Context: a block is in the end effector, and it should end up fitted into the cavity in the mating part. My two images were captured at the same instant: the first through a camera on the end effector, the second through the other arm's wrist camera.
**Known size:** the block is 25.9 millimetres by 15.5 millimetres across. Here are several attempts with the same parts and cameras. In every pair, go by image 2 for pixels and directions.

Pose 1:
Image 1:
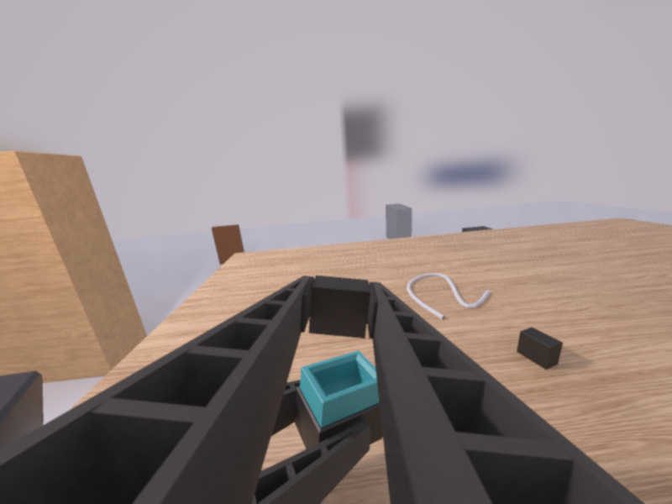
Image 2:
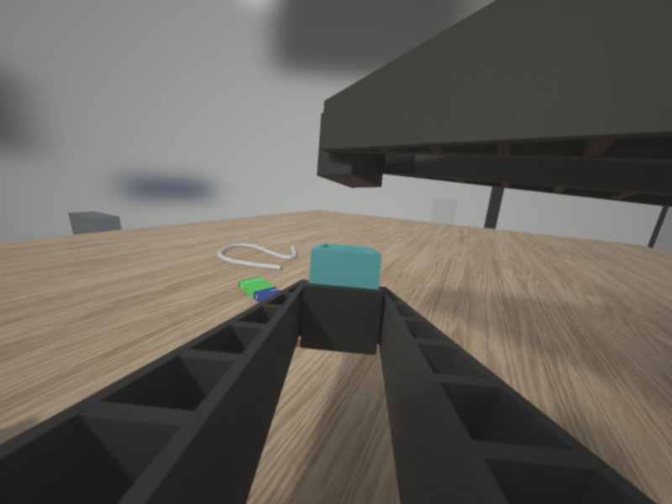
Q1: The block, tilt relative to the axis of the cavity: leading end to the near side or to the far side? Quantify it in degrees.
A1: 0 degrees
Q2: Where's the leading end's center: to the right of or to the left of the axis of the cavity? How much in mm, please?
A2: Left, 0.6 mm
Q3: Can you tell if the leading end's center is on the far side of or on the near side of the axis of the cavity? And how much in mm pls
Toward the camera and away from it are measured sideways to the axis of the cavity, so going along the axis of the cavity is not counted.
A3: Near side, 5.8 mm
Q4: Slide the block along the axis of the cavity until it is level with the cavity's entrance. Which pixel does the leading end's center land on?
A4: (345, 248)
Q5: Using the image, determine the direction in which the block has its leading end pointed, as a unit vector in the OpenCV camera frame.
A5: [-0.08, 0.99, 0.11]

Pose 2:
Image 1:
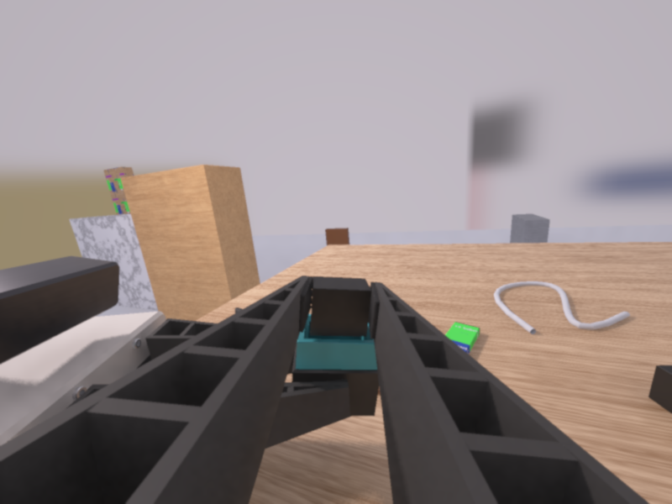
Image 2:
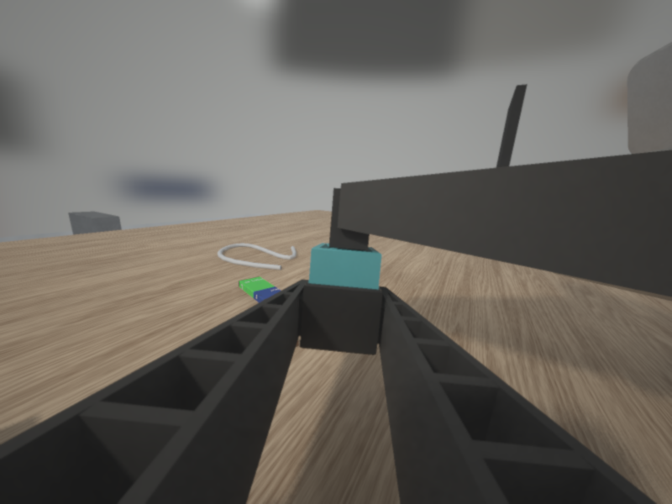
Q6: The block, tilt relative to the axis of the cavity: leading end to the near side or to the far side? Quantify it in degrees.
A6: 0 degrees
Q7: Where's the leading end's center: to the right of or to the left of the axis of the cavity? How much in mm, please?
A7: Right, 0.6 mm
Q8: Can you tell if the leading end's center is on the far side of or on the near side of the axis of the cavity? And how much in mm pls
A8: Near side, 0.1 mm
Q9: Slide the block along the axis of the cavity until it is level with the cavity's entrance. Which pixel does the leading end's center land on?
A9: (348, 247)
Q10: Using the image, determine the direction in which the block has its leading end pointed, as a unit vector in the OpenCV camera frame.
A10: [-0.08, 0.99, 0.11]

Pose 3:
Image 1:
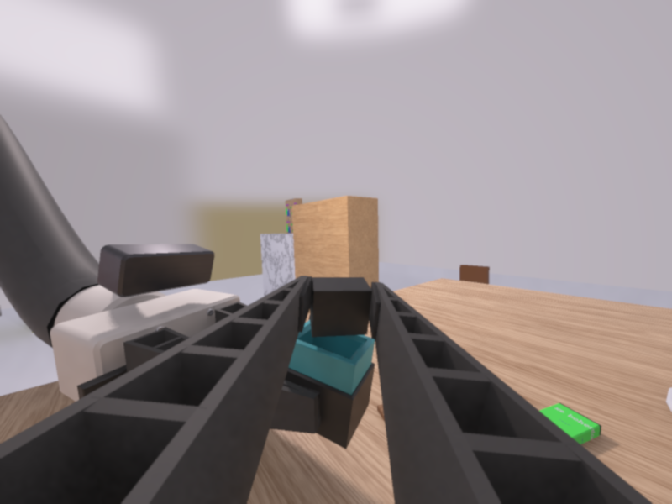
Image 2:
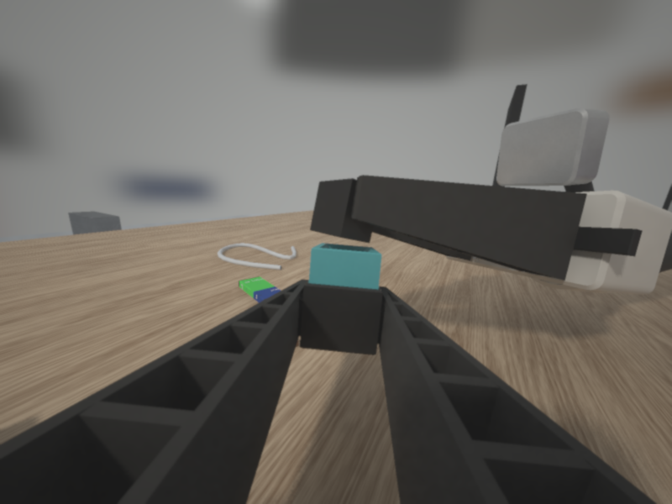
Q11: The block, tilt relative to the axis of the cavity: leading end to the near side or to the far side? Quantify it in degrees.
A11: Near side, 1 degree
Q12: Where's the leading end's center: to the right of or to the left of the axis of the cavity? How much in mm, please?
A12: Left, 4.3 mm
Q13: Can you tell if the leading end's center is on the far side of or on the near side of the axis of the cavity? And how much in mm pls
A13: Far side, 1.3 mm
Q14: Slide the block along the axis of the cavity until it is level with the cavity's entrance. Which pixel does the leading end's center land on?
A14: (337, 246)
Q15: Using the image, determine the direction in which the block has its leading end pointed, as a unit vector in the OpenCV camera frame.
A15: [-0.20, 0.97, 0.09]
